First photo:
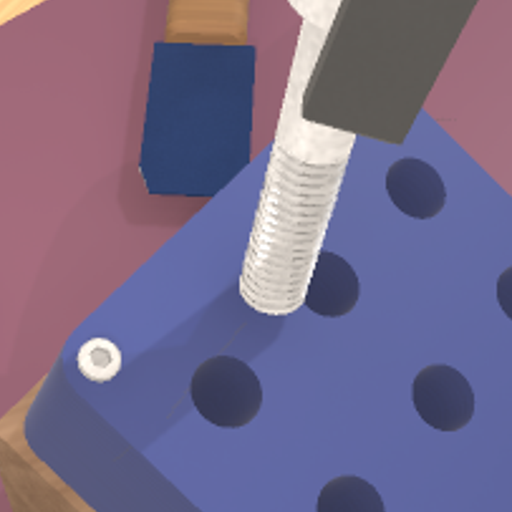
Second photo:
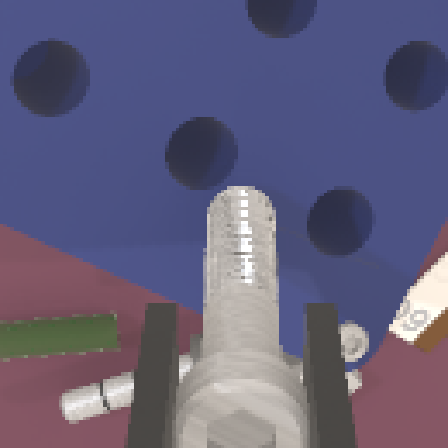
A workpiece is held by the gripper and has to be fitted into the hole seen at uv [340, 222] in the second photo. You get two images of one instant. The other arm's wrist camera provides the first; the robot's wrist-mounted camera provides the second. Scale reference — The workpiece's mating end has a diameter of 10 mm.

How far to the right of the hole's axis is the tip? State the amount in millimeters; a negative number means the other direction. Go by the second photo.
-16.5
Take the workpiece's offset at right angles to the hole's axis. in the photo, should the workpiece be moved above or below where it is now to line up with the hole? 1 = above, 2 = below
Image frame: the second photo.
2
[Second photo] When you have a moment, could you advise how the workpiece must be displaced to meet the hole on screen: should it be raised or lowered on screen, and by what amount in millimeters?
Lowered, 3.2 mm
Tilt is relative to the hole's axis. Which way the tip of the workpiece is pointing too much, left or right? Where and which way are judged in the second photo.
It points too much to the right.
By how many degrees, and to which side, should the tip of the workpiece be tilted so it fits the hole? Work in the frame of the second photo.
17.3° to the left
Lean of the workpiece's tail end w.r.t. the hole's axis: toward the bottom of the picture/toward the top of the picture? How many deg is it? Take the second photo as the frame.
Down, 12.7°
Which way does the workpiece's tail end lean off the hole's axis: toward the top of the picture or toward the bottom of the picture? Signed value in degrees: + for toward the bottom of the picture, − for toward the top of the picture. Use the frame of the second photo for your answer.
+12.7
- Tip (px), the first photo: (271, 291)
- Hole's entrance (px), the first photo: (226, 391)
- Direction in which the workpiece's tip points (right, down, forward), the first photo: [-0.12, 0.56, 0.82]
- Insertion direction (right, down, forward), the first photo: [-0.29, 0.24, 0.93]
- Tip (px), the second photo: (241, 214)
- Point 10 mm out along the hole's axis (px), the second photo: (366, 240)
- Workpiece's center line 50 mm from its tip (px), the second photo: (241, 421)
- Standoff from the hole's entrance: 2.0 mm
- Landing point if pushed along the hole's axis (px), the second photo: (237, 210)
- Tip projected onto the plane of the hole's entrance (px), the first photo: (266, 296)
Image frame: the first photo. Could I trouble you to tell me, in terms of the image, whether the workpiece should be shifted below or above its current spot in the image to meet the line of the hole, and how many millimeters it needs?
Below, 15.5 mm
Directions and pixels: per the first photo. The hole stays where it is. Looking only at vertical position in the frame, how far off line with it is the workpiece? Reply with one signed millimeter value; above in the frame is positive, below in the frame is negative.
+15.5 mm
